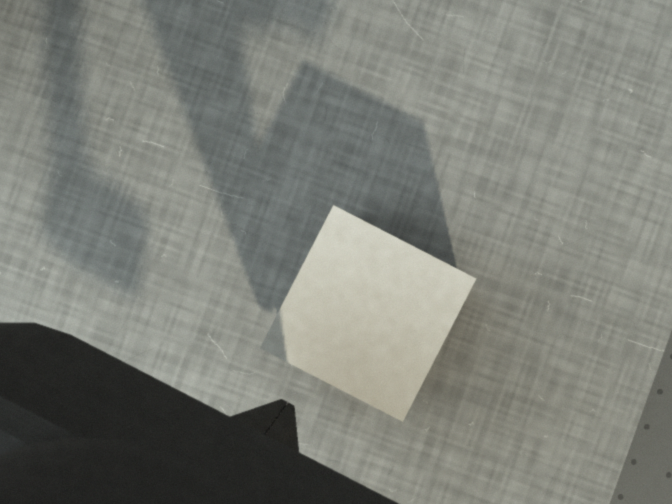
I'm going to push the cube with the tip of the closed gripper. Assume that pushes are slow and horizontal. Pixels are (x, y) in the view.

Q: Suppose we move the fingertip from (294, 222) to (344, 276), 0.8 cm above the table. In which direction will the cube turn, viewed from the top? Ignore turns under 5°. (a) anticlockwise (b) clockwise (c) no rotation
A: c
